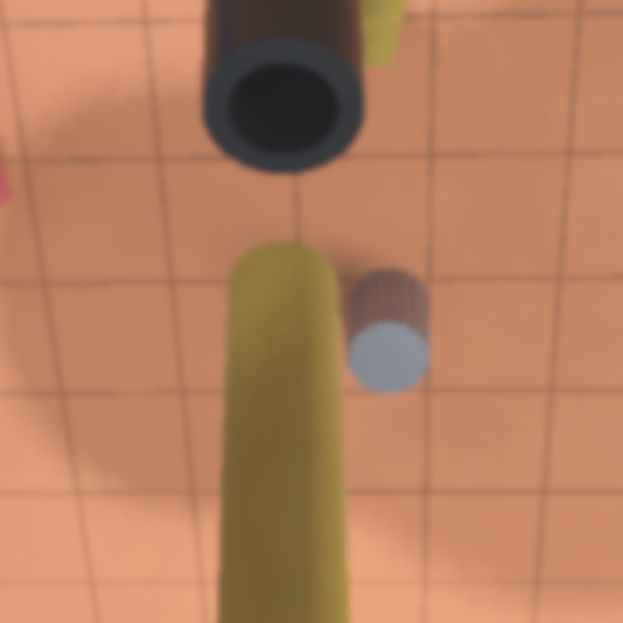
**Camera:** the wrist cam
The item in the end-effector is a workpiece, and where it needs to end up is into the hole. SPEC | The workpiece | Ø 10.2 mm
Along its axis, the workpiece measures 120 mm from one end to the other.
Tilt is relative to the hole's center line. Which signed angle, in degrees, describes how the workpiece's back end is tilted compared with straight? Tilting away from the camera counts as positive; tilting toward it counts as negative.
-10°
